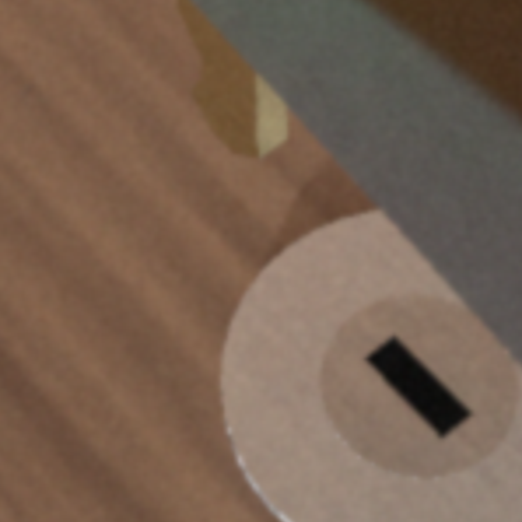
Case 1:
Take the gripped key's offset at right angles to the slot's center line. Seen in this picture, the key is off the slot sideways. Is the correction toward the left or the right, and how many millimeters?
Toward the right, 10.7 mm

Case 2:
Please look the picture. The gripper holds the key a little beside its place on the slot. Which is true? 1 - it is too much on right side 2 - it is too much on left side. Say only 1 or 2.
2

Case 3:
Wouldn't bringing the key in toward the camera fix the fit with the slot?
Yes
